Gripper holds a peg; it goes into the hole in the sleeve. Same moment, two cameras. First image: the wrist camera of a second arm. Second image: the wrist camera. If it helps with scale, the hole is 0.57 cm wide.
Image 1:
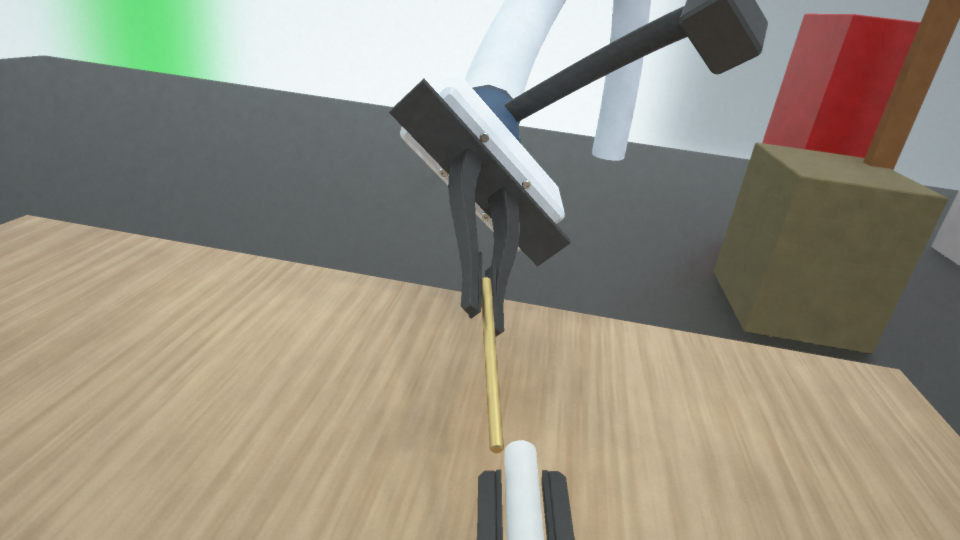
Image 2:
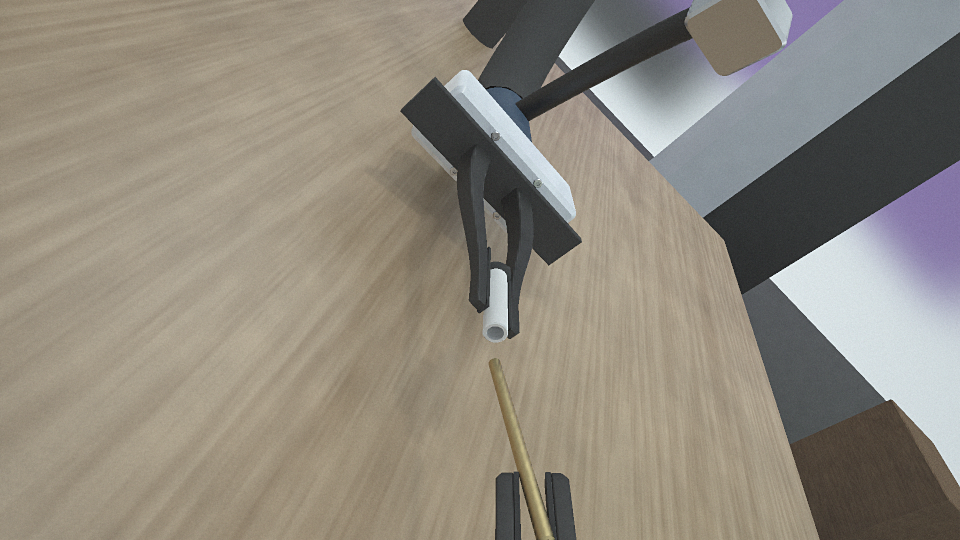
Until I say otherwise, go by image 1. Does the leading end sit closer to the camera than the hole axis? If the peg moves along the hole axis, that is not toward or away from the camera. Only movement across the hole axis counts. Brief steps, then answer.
Image 1: leading end at (497, 450), hole at (520, 450)
Image 2: leading end at (494, 362), hole at (495, 333)
Let g be the gap along the axis, d the offset away from image 1's camera, and s the offset to the right in image 1
s ≈ -6.3 mm
In image 1 it looks 0.2 mm out along the axis: 0.76 g - 0.65 d - 0.02 s = 0.2
In image 2 it looks 9.4 mm out along the axis: 0.62 g + 0.49 d - 0.61 s = 9.4
Solving: g = 4.7 mm, d = 5.4 mm
Answer: no
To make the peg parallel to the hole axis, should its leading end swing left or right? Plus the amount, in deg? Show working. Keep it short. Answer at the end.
Leading end at (497, 450)
50 mm back along its center line: (488, 318)
If it were straight, that would be at (495, 338)
The difference has a component of 6.1 px left
At about 2.87 px/mm, that's 6.1 / 2.87 = 2.1 mm
Its rear end leans asin(2.1 / 50) = 2° that way, so its leading end points right
Answer: left, 2 degrees
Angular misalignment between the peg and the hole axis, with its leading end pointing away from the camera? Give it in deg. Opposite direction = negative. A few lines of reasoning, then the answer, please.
Leading end at (497, 450)
50 mm back along its center line: (488, 318)
If it were straight, that would be at (495, 338)
The difference has a component of 22.1 px closer to the camera
At about 2.29 px/mm, that's 22.1 / 2.29 = 9.7 mm
Its rear end leans asin(9.7 / 50) = 11° that way, so its leading end points farther from the camera
Answer: 11
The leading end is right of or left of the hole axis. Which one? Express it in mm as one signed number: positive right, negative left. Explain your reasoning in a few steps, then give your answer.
Leading end at (497, 450), hole at (520, 450)
Gap along the axis ≈ 4.7 mm
Pushed straight in, it lands at (497, 464)
Its miss has a component of 23.4 px left
Scale that way ≈ 3.72 px/mm
Offset = 23.4 / 3.72 = 6.3 mm
Answer: -6.3
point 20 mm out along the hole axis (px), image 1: (517, 396)
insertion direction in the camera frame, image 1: [-0.01, 0.52, -0.85]
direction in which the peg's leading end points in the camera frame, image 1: [0.04, 0.68, -0.74]
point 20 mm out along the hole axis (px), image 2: (494, 374)
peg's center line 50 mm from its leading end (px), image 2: (527, 479)
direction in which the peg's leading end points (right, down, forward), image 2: [-0.15, -0.44, 0.88]
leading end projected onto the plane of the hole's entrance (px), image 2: (494, 352)
